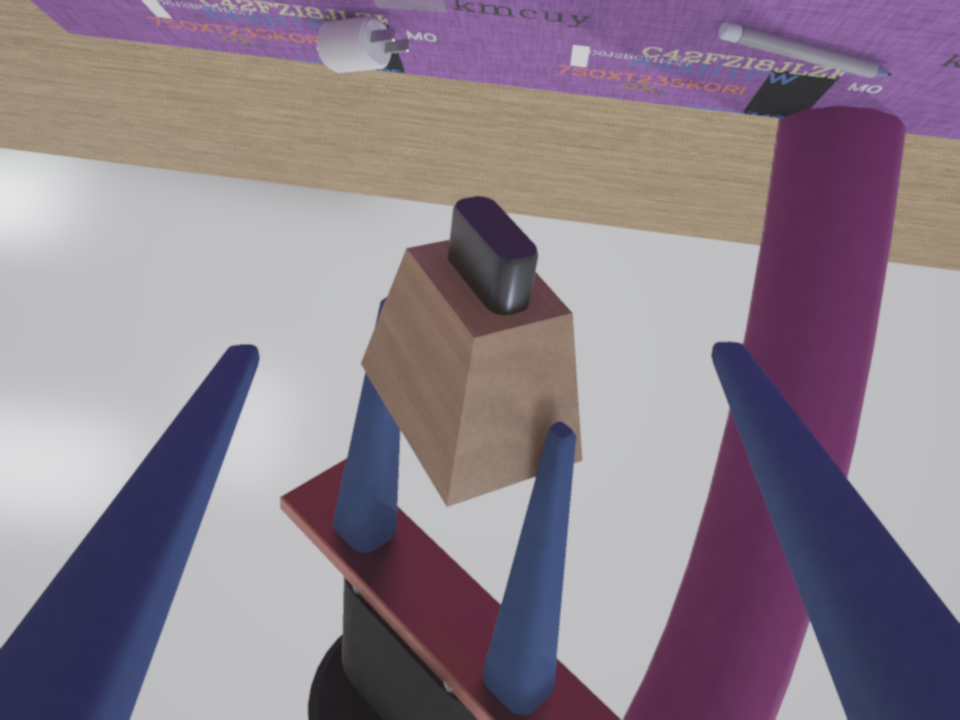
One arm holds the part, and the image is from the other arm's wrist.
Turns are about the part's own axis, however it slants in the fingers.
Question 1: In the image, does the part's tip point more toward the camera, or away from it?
Toward

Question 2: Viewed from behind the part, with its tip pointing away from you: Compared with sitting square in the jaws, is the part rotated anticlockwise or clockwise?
Anticlockwise
